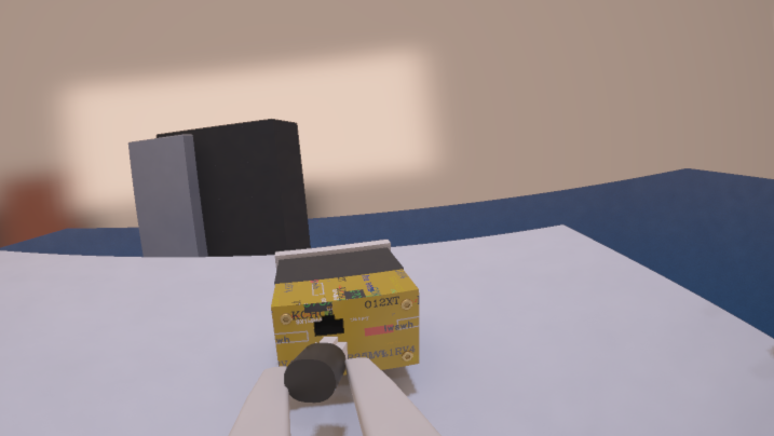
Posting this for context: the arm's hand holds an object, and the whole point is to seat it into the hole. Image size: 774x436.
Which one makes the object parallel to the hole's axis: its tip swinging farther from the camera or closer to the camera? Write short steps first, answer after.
Tip at (331,350)
30 mm back along its center line: (313,376)
If it were straight, that would be at (337,396)
The difference has a component of 20.1 px closer to the camera
At about 2.61 px/mm, that's 20.1 / 2.61 = 7.7 mm
Its back end leans asin(7.7 / 30) = 15° that way, so its tip points farther from the camera
So: Closer
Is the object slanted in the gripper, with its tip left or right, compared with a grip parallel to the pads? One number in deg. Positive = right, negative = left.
+16
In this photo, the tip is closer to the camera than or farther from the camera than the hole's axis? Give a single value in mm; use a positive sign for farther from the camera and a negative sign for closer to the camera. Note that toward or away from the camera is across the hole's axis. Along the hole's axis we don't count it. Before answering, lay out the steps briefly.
Tip at (331,350), hole at (329,327)
Gap along the axis ≈ 15.3 mm
Pushed straight in, it lands at (329,332)
Its miss has a component of 4.9 px farther from the camera
Scale that way ≈ 2.16 px/mm
Offset = 4.9 / 2.16 = 2.3 mm
So: +2.3
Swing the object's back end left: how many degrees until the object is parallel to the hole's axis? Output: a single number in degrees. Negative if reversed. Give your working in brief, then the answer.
Tip at (331,350)
30 mm back along its center line: (313,376)
If it were straight, that would be at (337,396)
The difference has a component of 21.6 px left
At about 3.35 px/mm, that's 21.6 / 3.35 = 6.4 mm
Its back end leans asin(6.4 / 30) = 12° that way, so its tip points right
So: -12
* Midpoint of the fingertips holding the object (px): (316,367)
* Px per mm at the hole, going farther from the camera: 2.2
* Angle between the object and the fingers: 24 degrees
